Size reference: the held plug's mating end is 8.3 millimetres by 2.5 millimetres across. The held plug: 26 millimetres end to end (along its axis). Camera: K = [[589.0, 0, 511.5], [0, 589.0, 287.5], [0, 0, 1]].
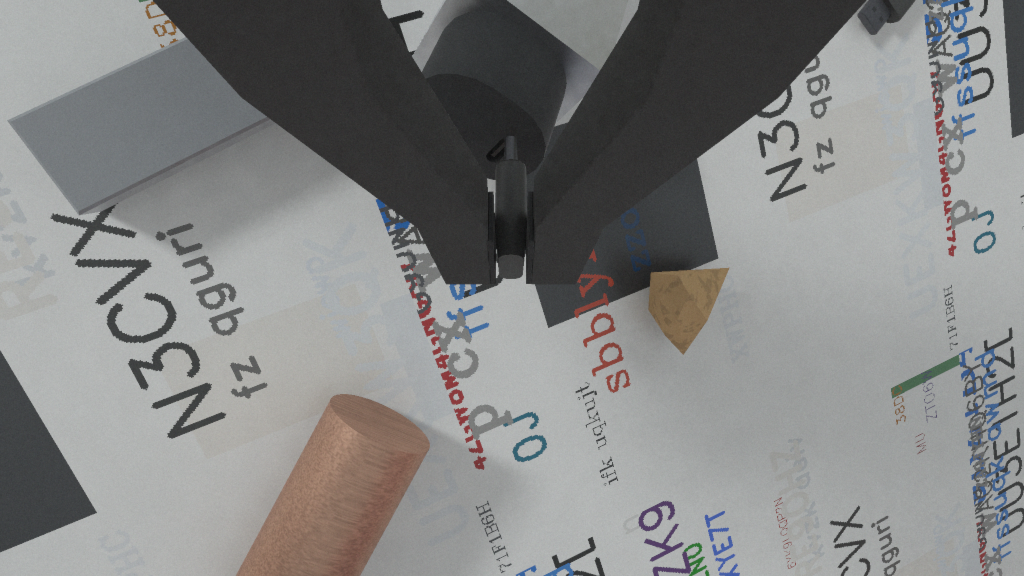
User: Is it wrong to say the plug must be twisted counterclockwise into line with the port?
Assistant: Yes
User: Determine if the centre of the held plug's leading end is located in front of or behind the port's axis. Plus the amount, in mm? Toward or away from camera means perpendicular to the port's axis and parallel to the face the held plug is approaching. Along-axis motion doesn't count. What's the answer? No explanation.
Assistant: In front, 5.7 mm
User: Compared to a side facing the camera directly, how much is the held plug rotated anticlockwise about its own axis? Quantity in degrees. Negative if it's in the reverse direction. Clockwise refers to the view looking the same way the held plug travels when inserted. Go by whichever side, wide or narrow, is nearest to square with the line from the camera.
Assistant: 0
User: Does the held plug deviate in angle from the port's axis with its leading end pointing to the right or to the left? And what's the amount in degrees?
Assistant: Left, 17°
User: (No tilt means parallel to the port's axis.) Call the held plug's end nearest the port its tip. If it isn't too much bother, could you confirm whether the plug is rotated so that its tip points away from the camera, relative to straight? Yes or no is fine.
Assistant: No
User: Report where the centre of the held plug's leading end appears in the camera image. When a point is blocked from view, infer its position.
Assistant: (510, 147)
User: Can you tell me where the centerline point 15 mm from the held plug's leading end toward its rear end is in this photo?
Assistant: (510, 215)
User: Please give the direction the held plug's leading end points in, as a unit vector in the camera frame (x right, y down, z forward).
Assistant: [0.00, -0.93, 0.37]
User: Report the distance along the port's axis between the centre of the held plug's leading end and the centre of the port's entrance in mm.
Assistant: 3.1 mm
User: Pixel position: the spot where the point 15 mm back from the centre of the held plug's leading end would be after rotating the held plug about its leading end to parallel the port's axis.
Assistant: (488, 207)
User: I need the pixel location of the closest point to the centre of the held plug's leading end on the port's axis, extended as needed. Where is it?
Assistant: (495, 161)
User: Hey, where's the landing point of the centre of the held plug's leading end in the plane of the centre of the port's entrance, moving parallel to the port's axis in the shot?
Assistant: (515, 136)
